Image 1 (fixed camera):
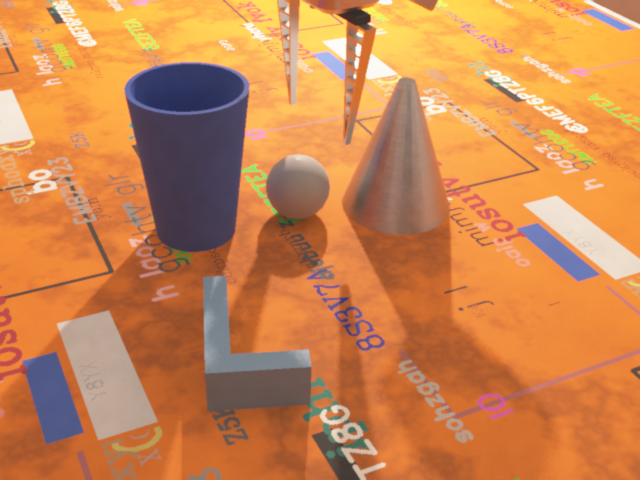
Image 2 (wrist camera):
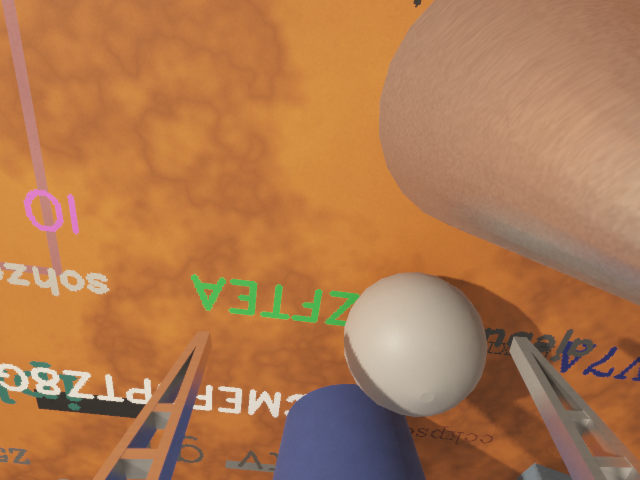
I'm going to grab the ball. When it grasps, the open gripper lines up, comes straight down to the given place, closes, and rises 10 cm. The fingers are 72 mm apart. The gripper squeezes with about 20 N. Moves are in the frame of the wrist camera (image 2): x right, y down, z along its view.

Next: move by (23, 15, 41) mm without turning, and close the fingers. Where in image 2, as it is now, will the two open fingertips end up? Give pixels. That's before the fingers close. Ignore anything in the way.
(311, 354) and (527, 358)

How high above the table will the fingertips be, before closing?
29 mm

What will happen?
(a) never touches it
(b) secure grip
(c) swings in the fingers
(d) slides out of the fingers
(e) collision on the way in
b

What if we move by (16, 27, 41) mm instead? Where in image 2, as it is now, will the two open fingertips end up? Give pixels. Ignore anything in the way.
(290, 392) and (508, 396)

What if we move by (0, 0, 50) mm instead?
(246, 307) and (449, 310)

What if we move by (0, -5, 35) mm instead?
(238, 297) and (463, 301)

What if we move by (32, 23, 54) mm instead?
(335, 369) and (534, 372)

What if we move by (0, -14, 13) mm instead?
(222, 277) and (491, 282)
